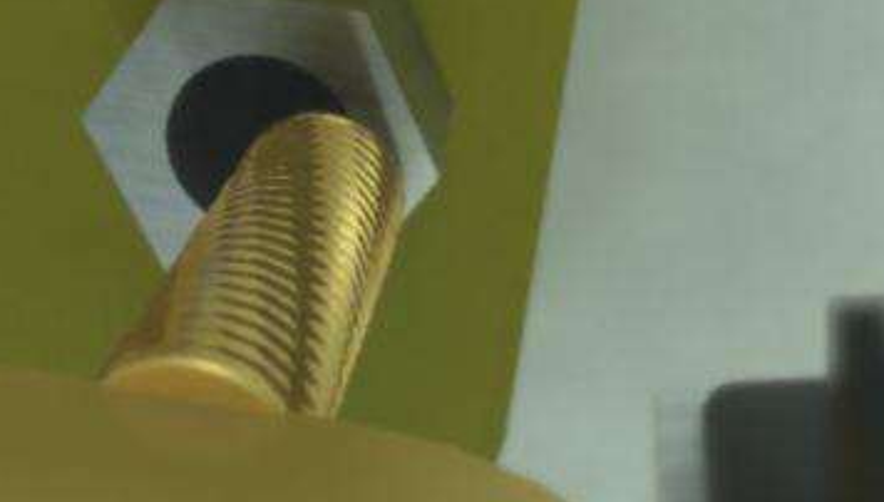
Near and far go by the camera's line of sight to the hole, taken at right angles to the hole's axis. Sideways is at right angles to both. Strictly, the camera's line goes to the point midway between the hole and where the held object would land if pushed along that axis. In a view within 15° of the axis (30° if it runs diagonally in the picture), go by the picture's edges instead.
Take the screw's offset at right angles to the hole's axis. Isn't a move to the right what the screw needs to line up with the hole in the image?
No
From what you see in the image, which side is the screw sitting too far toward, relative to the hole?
The right
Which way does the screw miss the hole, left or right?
right
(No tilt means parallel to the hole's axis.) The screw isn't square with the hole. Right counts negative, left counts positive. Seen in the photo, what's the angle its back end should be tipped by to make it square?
-3°
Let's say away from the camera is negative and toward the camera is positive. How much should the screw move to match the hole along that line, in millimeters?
+1 mm
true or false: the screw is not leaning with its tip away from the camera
false
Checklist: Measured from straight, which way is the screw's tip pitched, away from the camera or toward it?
The tip is pitched 3° away from the camera.
